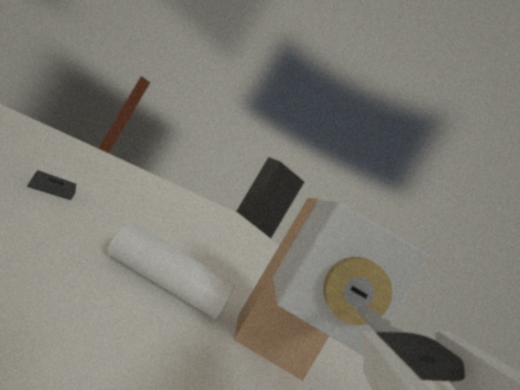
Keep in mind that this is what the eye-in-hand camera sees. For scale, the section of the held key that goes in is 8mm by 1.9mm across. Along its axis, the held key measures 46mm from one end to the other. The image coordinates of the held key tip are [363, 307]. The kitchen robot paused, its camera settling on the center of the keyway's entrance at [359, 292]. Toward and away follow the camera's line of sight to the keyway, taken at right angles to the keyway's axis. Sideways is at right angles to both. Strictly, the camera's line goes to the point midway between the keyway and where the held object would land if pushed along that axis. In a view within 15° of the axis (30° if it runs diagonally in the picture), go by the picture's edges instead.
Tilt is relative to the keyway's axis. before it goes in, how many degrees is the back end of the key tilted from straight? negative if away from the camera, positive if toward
+8.1°

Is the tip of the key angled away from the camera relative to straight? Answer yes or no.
yes

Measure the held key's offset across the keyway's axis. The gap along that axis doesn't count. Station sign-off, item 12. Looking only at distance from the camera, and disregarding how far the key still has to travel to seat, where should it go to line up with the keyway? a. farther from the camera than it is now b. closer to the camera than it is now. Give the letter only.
b

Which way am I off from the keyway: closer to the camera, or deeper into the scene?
Deeper into the scene.

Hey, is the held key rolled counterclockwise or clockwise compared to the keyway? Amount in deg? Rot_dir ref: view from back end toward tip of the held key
Counterclockwise, 30.7°

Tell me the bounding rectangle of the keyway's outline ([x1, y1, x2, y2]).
[349, 285, 368, 299]

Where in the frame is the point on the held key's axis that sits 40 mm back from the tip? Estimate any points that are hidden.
[421, 360]

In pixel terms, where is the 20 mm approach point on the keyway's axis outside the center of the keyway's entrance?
[382, 315]

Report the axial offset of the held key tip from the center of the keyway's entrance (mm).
4 mm

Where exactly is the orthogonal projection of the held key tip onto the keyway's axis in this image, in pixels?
[363, 296]

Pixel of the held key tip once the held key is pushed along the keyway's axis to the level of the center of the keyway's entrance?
[359, 303]
